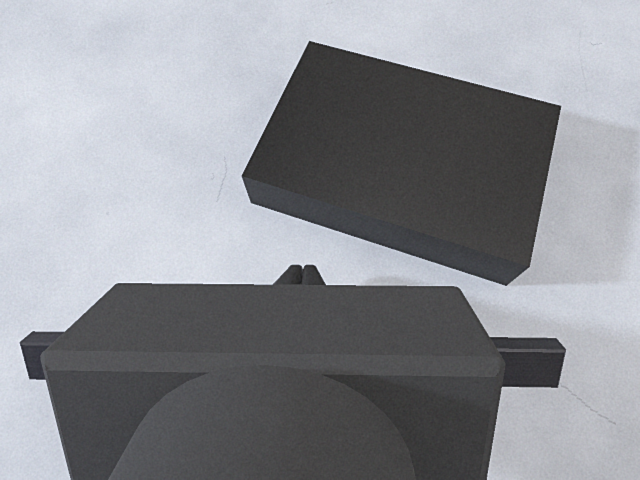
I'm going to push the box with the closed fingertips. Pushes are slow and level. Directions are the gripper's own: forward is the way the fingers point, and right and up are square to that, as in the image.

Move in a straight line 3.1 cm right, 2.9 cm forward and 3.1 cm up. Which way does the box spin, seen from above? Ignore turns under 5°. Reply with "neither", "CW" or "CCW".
neither
